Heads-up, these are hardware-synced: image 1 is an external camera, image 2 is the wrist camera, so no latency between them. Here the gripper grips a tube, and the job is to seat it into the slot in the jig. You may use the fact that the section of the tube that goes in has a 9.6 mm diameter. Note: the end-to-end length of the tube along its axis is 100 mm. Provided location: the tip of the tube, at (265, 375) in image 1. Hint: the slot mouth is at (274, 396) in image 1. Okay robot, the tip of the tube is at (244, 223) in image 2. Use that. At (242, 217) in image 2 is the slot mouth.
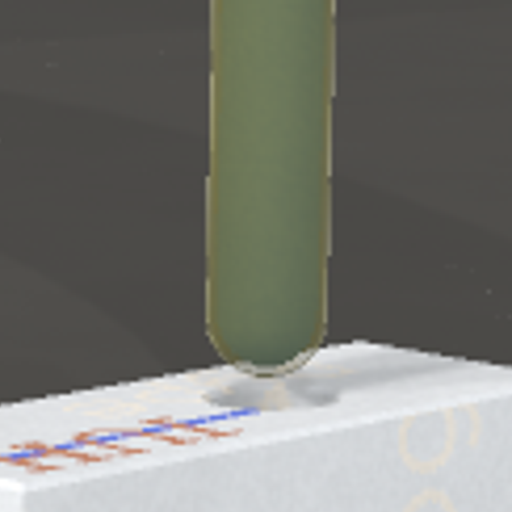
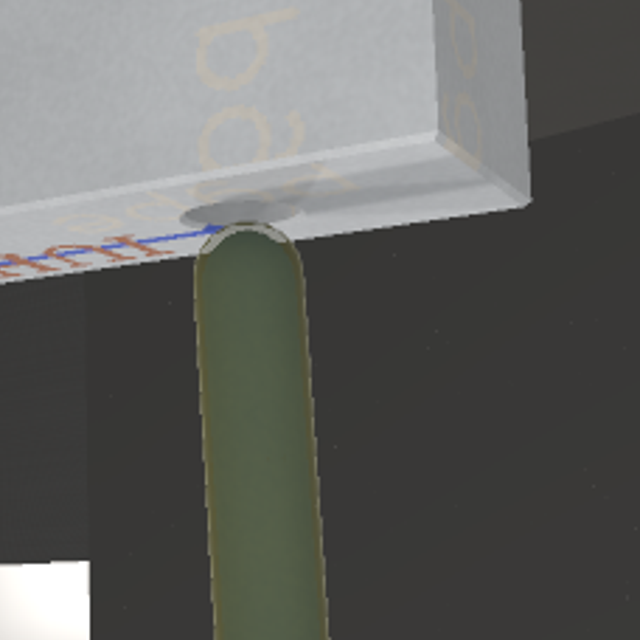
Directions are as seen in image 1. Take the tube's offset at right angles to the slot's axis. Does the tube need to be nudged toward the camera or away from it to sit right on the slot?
Toward it
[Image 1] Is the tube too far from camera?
Yes
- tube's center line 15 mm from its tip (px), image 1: (269, 191)
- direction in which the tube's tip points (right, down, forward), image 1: [-0.06, 0.98, 0.21]
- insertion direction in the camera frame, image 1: [-0.03, 0.98, 0.22]
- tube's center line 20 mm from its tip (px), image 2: (259, 452)
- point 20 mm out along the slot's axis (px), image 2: (249, 441)
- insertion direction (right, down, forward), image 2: [-0.02, -0.99, 0.14]
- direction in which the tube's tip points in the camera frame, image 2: [-0.06, -0.99, 0.14]
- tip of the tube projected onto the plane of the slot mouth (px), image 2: (244, 209)
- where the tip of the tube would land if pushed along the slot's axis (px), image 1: (265, 390)
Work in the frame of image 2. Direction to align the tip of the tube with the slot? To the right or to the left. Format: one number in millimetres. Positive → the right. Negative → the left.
-0.2
